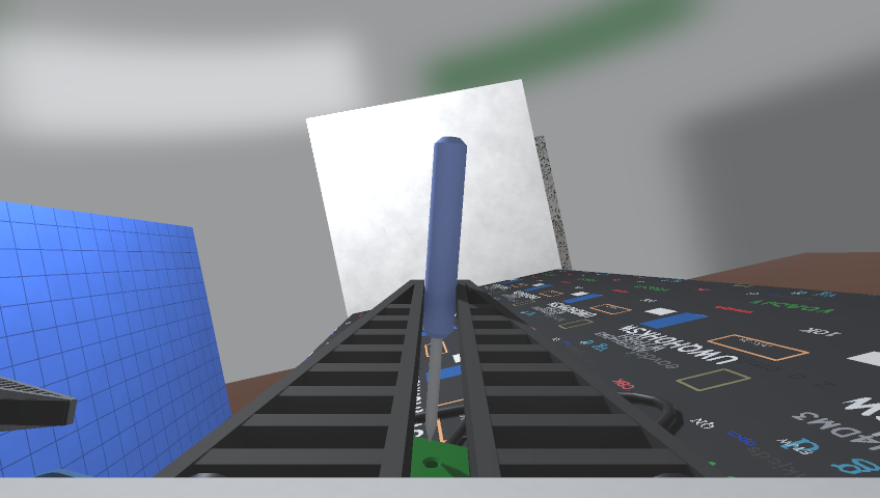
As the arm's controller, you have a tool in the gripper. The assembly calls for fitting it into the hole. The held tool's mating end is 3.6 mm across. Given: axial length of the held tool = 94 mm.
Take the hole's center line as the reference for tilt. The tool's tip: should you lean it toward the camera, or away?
toward
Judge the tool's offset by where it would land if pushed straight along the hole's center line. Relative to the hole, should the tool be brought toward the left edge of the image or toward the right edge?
It should be brought toward the right edge.
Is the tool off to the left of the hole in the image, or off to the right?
It's off to the left.
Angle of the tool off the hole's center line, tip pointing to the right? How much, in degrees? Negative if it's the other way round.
-4
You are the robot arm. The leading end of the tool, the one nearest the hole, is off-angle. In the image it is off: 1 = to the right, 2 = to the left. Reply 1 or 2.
2
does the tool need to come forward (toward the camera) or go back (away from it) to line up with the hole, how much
forward, 3.4 mm
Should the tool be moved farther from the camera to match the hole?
No
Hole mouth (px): (431, 462)
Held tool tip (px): (429, 441)
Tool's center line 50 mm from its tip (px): (440, 285)
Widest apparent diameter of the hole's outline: 14 px
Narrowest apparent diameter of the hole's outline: 8 px
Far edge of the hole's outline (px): (431, 458)
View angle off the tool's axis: 59 degrees
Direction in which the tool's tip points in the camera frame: [-0.07, 0.99, 0.11]
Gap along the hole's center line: 4.8 mm
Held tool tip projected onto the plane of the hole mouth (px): (429, 456)
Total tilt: 4 degrees
